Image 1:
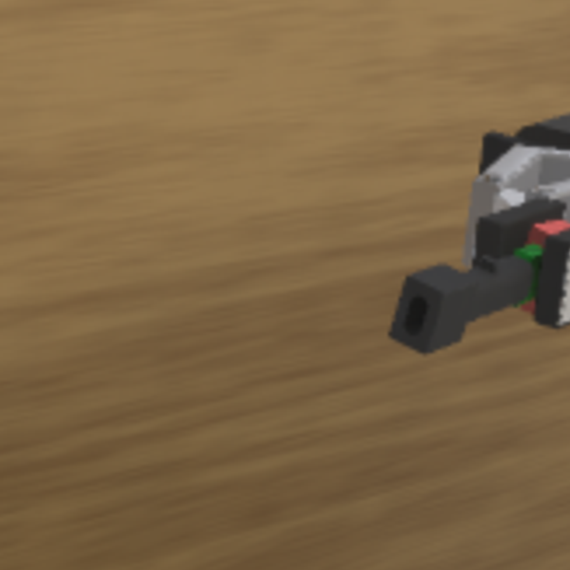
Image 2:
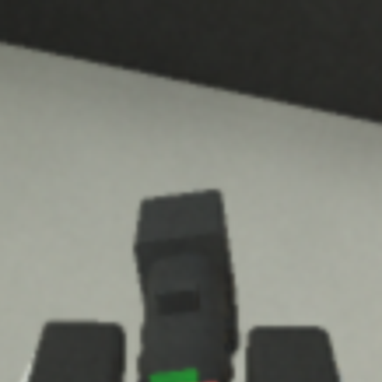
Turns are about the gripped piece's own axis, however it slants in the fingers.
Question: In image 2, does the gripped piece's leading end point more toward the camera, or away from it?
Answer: Away

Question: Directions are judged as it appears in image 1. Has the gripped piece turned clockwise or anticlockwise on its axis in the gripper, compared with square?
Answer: Clockwise
